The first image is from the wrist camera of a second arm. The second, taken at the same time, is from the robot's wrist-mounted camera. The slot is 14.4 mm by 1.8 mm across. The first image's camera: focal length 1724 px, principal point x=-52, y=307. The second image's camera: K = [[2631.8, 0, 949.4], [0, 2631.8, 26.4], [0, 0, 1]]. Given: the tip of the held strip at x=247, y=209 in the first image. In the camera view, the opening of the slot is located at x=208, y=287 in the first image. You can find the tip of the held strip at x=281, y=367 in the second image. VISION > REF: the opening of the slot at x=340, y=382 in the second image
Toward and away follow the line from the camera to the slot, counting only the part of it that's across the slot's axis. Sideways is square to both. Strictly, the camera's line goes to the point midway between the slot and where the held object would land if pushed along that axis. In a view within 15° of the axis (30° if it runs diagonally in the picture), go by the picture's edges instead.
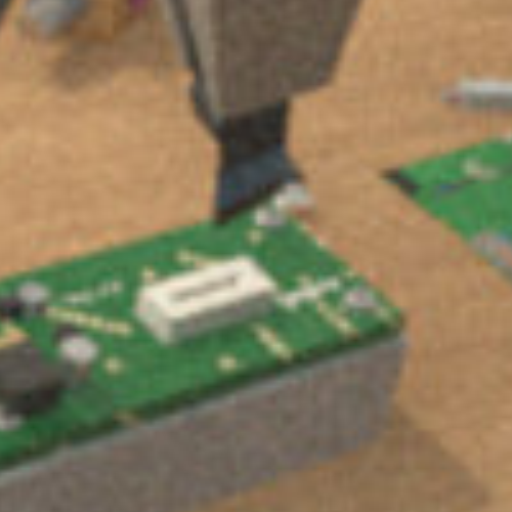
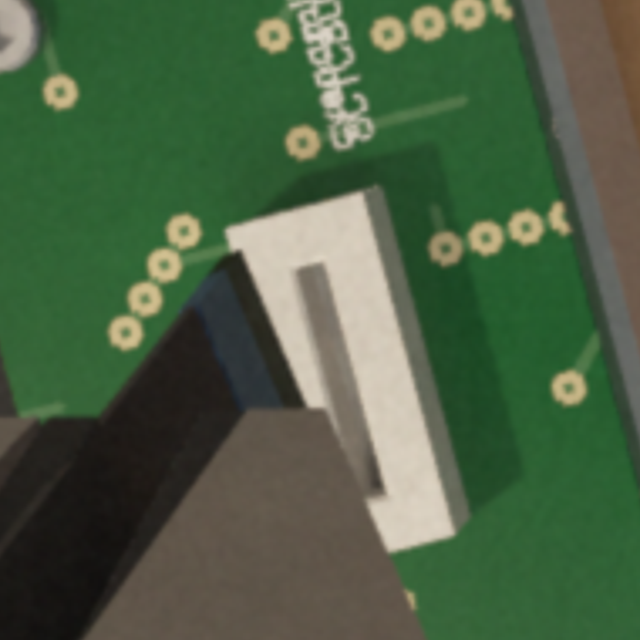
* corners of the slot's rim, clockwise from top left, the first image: x=169, y=295, x=240, y=273, x=247, y=279, x=175, y=301
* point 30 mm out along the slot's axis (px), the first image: x=244, y=130
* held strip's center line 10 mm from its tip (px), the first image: x=251, y=160
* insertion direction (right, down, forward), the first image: [-0.08, 0.78, 0.62]
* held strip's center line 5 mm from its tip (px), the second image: x=262, y=398
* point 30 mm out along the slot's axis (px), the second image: x=187, y=482
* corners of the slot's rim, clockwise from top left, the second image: x=293, y=268, x=322, y=261, x=386, y=495, x=357, y=503
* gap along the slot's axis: 15.6 mm
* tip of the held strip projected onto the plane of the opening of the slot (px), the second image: x=351, y=327
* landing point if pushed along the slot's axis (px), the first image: x=229, y=288

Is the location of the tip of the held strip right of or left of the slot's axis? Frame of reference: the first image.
right

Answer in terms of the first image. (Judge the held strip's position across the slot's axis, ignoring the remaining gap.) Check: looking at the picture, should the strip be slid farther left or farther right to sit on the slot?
Farther left

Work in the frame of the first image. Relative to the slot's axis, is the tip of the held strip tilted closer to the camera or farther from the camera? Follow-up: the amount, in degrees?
8.0° farther

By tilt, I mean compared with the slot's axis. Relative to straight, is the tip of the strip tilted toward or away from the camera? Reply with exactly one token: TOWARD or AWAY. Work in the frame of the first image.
AWAY

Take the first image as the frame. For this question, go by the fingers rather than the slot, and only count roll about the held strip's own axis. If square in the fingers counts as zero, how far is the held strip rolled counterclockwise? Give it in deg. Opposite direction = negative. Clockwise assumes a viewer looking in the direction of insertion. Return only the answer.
18.1

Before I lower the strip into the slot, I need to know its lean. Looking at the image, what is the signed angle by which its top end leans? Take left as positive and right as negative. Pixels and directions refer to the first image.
6.4°

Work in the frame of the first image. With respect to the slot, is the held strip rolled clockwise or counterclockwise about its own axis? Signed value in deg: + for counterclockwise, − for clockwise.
4.6

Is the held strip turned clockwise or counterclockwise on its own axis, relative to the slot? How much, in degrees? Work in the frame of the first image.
4.6° counterclockwise

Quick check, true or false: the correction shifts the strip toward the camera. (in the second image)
False

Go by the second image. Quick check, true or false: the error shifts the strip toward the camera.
True

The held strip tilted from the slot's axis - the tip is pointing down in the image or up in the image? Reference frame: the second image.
up

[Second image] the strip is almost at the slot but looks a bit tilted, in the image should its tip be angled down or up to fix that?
its tip should be angled down.
